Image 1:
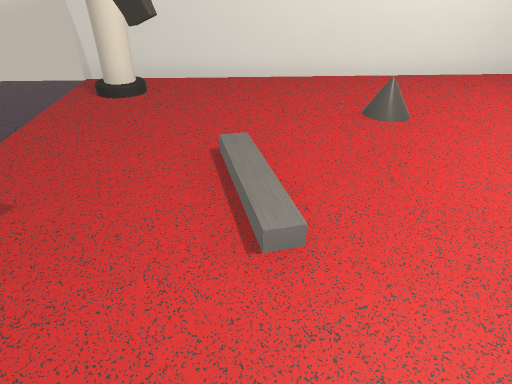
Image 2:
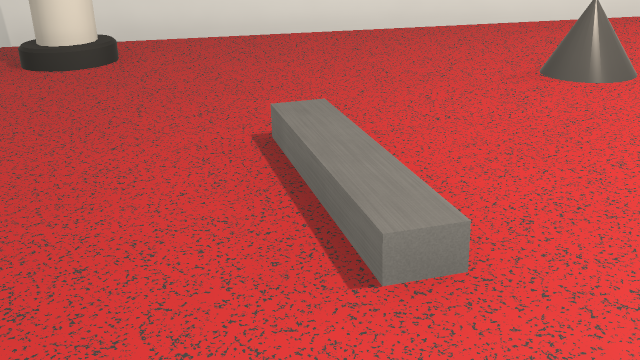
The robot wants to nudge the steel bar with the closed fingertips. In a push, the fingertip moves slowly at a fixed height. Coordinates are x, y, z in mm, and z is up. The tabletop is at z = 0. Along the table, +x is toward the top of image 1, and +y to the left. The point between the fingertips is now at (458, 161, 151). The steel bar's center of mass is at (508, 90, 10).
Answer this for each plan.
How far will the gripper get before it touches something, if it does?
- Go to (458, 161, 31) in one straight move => All the way
